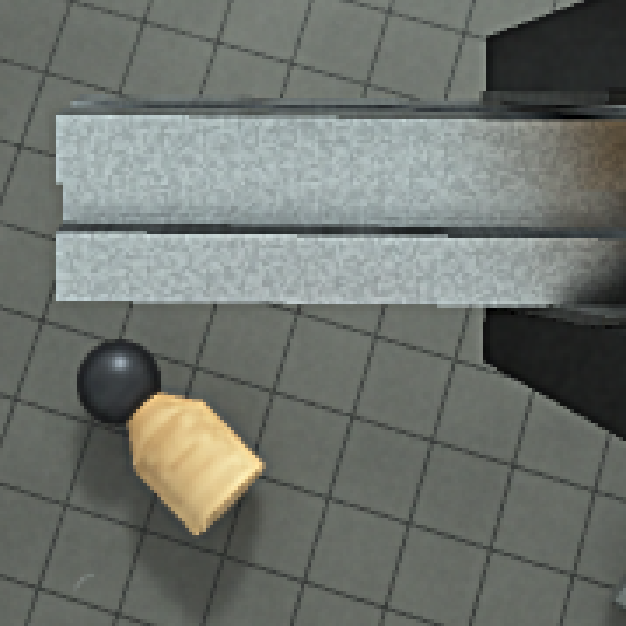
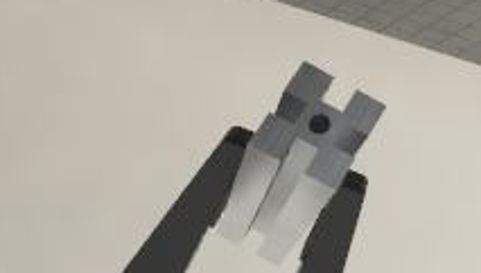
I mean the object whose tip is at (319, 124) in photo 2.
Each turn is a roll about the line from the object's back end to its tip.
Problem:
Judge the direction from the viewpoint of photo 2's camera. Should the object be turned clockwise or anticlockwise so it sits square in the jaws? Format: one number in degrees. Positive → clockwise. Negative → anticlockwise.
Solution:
-7
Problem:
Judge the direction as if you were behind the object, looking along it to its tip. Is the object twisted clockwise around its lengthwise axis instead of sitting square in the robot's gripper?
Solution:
No
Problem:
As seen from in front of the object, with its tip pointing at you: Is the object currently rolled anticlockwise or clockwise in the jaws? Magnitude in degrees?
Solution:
7° clockwise
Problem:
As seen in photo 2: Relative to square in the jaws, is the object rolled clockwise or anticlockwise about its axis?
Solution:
Clockwise
